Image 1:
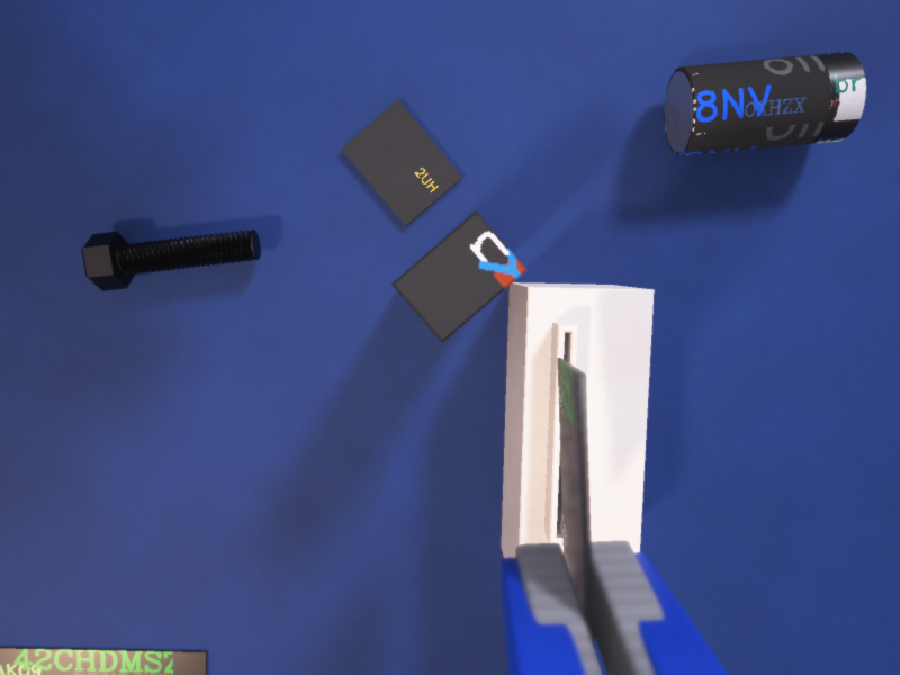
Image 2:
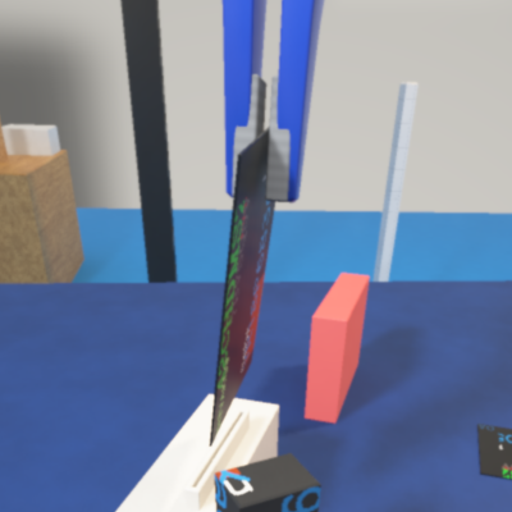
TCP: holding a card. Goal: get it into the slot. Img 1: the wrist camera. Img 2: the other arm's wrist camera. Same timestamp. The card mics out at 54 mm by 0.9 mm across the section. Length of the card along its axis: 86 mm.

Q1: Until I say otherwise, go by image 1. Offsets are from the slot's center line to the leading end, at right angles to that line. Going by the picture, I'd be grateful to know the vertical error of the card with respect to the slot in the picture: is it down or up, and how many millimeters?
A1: Down, 4.0 mm
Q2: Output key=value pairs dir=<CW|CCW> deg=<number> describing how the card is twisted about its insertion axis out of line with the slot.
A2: dir=CCW deg=3
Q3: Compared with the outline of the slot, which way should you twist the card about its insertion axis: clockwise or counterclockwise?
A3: Twist it clockwise.
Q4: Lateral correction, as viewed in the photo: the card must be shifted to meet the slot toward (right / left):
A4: Right
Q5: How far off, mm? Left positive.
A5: 3.5 mm
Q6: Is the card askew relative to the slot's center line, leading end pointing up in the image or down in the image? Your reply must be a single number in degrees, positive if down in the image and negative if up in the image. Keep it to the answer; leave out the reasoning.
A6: 7
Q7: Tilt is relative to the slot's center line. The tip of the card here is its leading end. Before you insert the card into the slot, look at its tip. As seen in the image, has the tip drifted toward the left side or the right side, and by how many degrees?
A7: The right side, 9 degrees
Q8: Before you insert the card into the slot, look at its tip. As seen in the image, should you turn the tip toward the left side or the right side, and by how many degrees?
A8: The left side, 9 degrees
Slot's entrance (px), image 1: (564, 437)
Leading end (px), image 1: (562, 472)
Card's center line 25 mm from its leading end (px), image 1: (567, 496)
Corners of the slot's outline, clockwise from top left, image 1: (565, 335), (571, 335), (563, 536), (556, 536)
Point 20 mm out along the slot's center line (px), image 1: (580, 459)
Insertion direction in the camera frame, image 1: [-0.02, -0.10, 0.99]
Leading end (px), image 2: (232, 400)
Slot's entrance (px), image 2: (220, 444)
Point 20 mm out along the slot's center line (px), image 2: (219, 396)
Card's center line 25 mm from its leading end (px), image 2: (240, 340)
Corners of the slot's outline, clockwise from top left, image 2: (240, 411), (244, 411), (196, 486), (191, 485)
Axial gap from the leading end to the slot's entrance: 17.1 mm
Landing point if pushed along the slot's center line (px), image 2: (232, 440)
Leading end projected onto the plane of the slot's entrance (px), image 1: (550, 452)
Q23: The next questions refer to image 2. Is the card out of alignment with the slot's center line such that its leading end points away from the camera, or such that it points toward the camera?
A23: Away
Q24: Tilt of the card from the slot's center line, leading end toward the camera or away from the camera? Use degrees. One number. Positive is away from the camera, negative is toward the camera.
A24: 9
